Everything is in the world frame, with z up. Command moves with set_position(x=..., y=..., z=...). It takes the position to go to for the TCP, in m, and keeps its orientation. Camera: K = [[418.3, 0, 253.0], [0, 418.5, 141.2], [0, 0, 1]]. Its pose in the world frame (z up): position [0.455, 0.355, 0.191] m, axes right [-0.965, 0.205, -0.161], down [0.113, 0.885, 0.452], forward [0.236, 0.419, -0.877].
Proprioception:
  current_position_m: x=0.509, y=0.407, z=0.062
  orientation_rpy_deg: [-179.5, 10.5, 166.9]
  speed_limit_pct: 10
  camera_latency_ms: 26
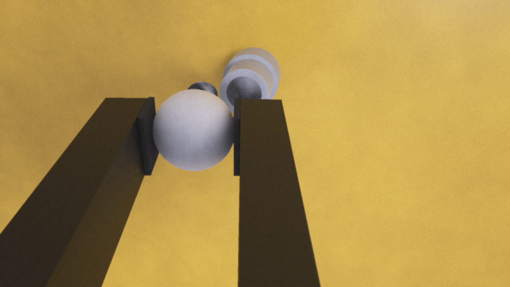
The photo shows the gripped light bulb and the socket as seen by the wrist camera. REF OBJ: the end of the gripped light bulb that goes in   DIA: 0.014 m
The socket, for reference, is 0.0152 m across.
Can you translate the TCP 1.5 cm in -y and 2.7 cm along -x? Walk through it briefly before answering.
Now at x=0.509, y=0.407, z=0.062
Move by x=-0.027, y=-0.015, z=0.000
x: 0.509 - 0.027 = 0.482
y: 0.407 - 0.015 = 0.392
z: 0.062 + 0.000 = 0.062
Final answer: set_position(x=0.482, y=0.392, z=0.062)

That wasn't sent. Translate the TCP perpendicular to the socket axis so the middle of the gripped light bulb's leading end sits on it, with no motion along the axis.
set_position(x=0.494, y=0.411, z=0.062)
